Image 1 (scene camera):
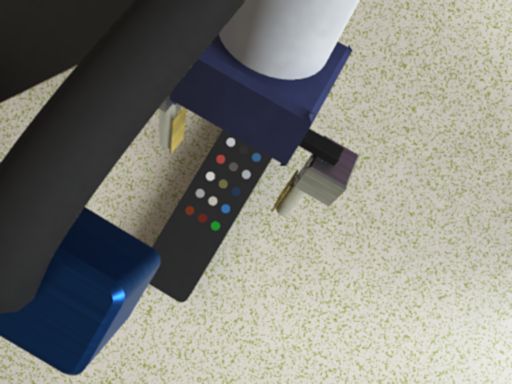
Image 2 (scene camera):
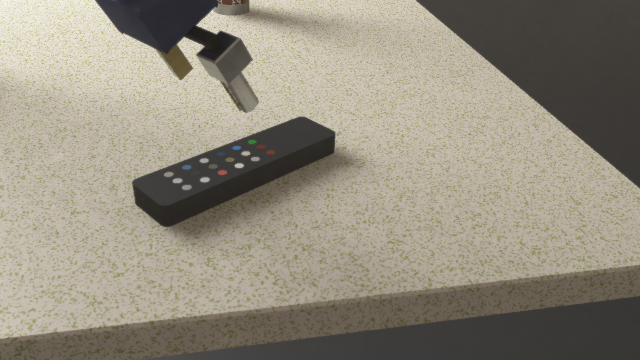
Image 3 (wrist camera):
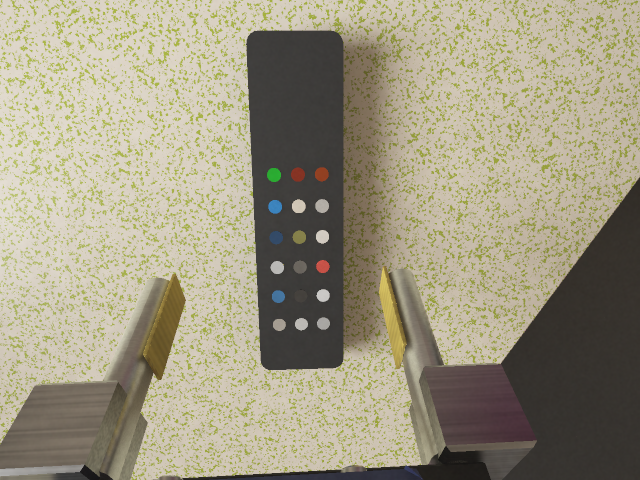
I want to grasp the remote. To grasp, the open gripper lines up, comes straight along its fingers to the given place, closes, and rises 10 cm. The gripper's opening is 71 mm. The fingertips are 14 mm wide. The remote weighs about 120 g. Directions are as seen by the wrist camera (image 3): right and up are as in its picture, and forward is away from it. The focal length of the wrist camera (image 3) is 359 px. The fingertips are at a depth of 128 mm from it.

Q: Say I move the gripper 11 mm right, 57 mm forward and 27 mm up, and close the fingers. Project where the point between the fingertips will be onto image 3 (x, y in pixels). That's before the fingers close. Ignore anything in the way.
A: [313, 217]

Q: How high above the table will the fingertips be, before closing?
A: 19 mm

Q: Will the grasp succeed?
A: Yes
